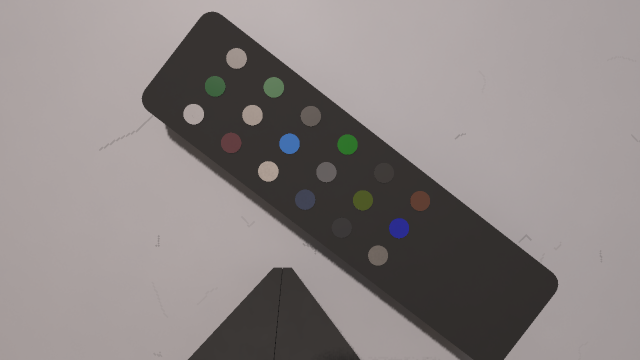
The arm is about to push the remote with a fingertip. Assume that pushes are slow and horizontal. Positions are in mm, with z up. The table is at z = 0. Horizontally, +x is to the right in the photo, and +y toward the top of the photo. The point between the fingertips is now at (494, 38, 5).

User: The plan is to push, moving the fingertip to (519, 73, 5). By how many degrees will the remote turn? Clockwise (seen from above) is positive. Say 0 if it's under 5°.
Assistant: 0

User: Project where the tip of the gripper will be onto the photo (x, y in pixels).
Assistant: (349, 191)

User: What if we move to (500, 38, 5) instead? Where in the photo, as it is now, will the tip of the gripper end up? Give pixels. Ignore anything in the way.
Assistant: (299, 283)
